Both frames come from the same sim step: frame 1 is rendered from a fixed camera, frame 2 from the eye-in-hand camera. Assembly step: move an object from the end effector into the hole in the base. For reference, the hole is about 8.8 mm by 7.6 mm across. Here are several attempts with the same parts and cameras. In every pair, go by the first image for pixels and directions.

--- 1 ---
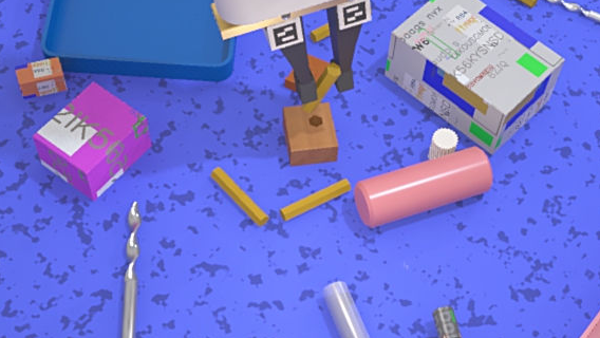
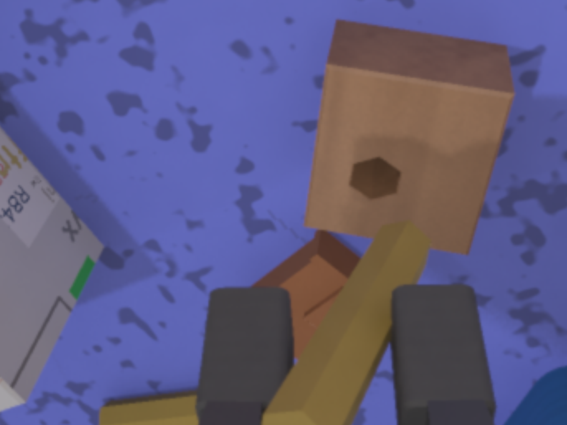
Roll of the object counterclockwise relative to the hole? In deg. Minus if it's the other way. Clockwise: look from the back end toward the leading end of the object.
1
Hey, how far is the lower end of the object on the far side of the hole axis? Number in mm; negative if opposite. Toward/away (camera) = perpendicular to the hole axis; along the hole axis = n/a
-2.2
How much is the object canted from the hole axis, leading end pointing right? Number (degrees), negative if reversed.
-16
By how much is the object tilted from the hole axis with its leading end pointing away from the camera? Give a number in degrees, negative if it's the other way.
9
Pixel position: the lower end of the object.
(308, 106)
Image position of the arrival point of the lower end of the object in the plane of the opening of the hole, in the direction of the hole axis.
(307, 123)
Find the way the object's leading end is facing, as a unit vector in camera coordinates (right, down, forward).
[-0.33, 0.29, 0.90]
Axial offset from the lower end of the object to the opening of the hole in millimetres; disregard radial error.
16.1 mm

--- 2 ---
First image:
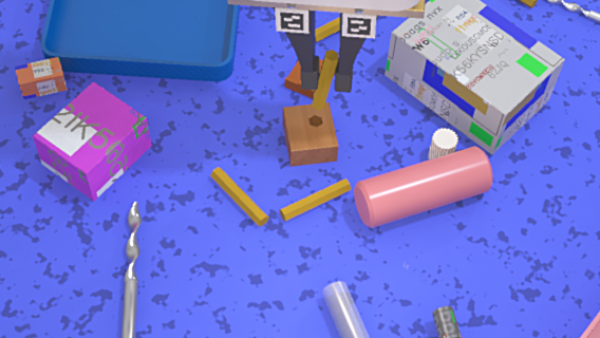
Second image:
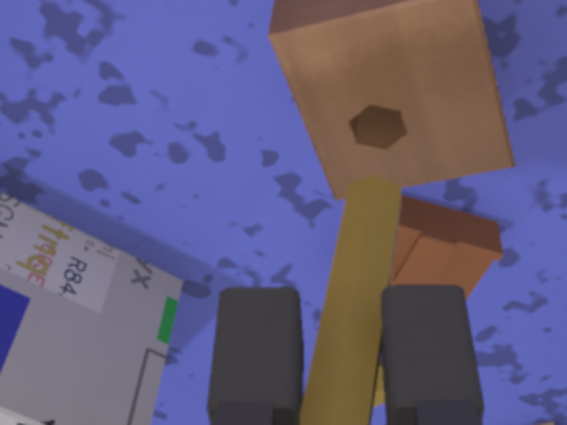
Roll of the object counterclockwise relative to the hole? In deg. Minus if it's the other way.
-15
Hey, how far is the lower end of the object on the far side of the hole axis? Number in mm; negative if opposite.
4.7
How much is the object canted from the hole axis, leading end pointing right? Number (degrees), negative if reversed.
-8
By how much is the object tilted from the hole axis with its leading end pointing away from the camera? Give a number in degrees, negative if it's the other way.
-1
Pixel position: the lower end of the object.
(318, 104)
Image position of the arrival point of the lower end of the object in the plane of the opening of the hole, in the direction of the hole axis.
(317, 114)
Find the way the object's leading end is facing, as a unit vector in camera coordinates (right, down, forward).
[-0.18, 0.47, 0.87]
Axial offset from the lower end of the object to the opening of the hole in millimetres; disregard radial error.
9.3 mm
